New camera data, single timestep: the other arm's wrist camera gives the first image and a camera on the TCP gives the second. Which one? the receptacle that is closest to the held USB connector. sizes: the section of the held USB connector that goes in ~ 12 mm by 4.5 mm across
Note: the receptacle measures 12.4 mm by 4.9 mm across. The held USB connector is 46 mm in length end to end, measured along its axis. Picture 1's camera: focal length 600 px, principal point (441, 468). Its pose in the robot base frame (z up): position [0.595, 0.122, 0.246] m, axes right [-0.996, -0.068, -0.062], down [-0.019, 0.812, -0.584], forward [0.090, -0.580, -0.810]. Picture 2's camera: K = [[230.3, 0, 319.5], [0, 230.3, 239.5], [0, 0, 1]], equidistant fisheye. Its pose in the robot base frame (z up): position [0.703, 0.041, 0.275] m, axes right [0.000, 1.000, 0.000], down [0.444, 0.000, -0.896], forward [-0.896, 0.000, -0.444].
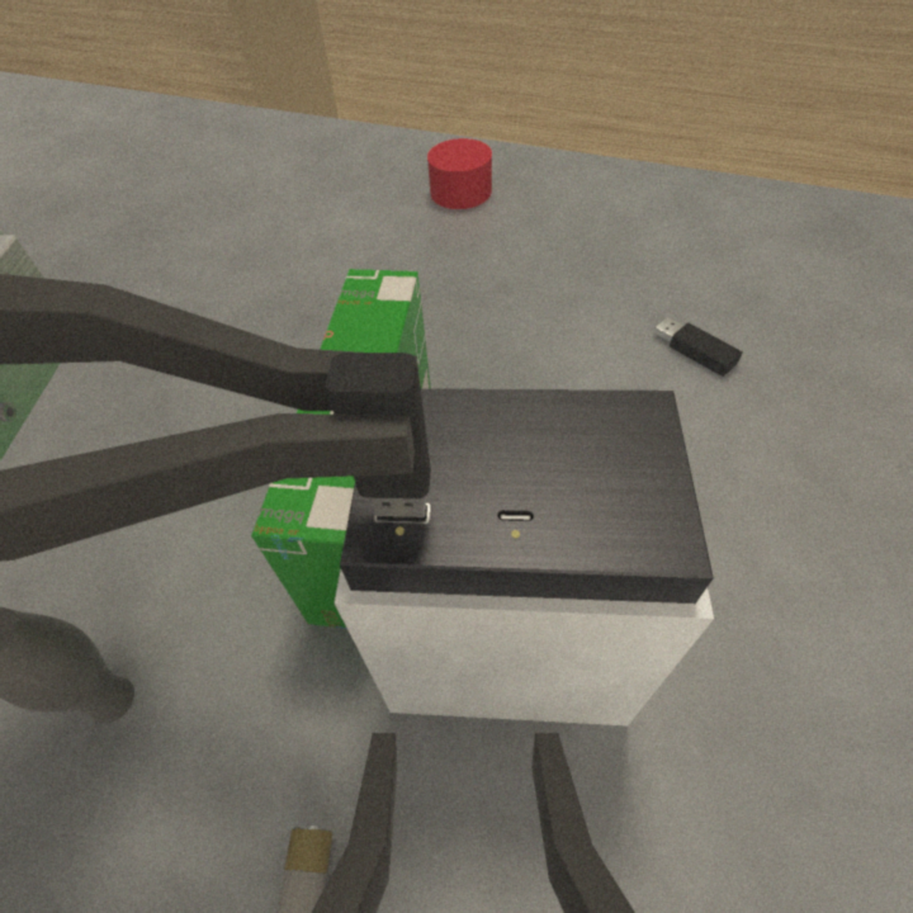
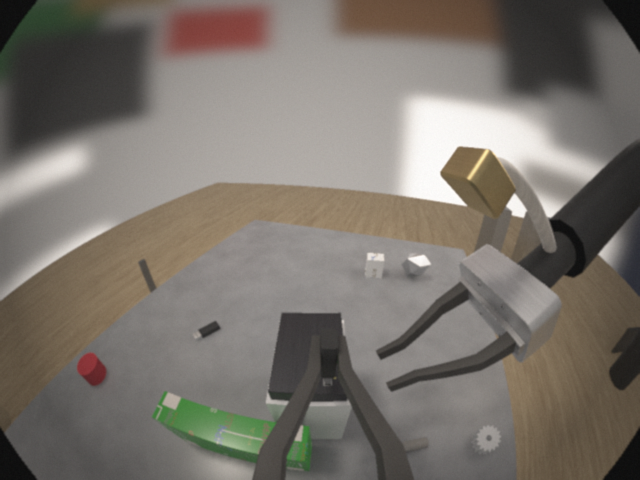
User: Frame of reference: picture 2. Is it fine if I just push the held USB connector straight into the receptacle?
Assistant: Yes. It's lined up and straight, so guide it straight in.
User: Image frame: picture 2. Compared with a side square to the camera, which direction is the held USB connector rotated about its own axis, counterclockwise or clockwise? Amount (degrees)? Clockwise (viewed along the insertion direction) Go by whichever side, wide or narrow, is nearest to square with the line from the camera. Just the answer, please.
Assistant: Counterclockwise, 3°
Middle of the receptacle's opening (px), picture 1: (402, 512)
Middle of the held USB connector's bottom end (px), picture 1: (401, 509)
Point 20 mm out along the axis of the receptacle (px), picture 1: (391, 464)
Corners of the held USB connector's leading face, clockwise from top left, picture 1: (377, 500), (426, 501), (425, 517), (375, 516)
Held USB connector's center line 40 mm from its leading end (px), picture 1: (376, 396)
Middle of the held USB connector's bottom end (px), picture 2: (327, 377)
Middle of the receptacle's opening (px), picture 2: (327, 378)
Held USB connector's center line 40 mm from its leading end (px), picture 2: (329, 345)
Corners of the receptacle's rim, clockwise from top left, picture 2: (324, 371), (330, 371), (331, 385), (324, 385)
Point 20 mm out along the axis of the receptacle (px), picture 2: (328, 363)
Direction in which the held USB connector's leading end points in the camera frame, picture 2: [0.00, 0.90, 0.44]
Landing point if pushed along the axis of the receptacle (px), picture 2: (327, 378)
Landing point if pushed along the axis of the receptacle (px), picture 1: (401, 512)
